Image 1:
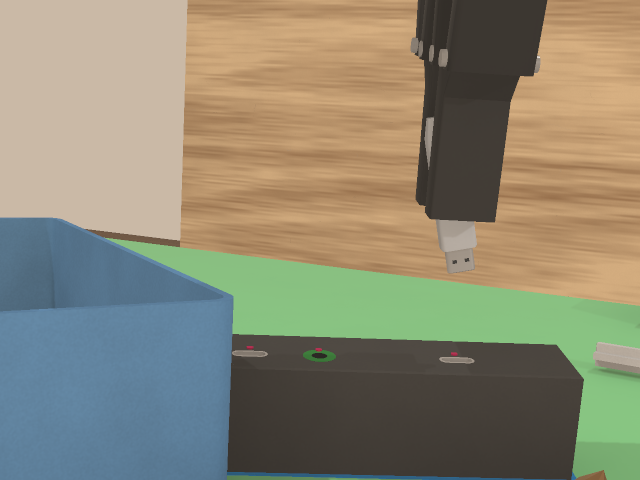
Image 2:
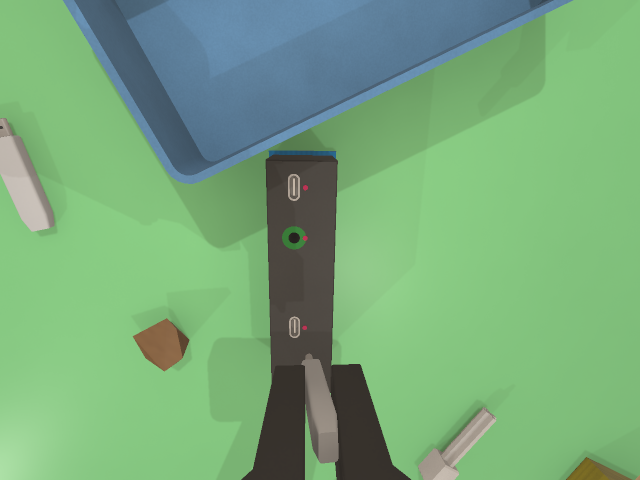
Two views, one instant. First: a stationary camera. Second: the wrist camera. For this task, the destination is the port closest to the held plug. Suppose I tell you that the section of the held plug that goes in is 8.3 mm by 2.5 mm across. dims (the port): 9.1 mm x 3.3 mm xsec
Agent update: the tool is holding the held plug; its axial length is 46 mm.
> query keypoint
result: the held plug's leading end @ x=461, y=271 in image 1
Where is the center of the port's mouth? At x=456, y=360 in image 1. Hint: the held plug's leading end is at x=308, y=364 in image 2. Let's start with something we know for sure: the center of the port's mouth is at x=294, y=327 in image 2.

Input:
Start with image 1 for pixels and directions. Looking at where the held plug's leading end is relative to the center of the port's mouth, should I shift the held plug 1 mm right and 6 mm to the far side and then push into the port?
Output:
Not yet. That move goes the wrong way. Swing the held plug's rear end 12.5° right and 2.8° to the near side, pivoting on its leading end. Move the held plug 1 mm right and 6 mm to the near side. Then push it straight in.
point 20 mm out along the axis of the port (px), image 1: x=462, y=295
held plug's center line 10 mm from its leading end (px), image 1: x=457, y=238
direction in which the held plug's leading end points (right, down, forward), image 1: [0.15, 0.97, 0.16]
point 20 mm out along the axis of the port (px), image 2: x=292, y=354
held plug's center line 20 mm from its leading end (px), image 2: x=315, y=392
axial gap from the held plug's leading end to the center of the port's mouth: 26 mm
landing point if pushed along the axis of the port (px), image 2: x=308, y=327
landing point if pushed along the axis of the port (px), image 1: x=453, y=352
